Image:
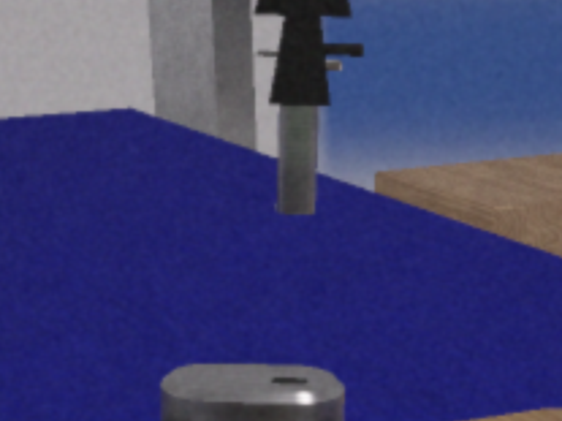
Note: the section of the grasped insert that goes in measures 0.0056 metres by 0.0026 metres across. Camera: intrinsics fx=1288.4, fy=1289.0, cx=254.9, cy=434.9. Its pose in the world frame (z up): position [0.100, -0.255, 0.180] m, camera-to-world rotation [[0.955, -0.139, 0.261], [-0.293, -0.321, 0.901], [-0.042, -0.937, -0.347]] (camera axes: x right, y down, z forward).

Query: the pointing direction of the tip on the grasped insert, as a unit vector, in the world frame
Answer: [-0.06, 0.02, -1.00]
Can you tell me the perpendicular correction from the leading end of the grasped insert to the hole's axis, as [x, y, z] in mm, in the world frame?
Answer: [0.0, 0.0, 0.0]
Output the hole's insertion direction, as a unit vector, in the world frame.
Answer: [-0.06, 0.02, -1.00]
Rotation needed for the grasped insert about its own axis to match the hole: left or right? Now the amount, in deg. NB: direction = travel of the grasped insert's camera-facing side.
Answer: Can't tell exactly from this view: probably between 15° left and 18° right. I'd look again from closer, or from another side.
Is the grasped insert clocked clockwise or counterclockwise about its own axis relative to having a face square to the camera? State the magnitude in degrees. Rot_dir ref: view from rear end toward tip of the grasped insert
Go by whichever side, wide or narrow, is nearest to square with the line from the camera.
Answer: Can't tell exactly from this view: somewhere between 5° clockwise and 27° counterclockwise. I'd look again from closer, or from another side.
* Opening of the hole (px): (289, 380)
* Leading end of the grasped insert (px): (295, 212)
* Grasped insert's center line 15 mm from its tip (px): (299, 104)
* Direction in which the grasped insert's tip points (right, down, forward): [-0.02, 0.94, 0.35]
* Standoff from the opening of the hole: 25 mm
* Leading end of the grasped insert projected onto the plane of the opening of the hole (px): (289, 380)
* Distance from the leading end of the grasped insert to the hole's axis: 0 mm
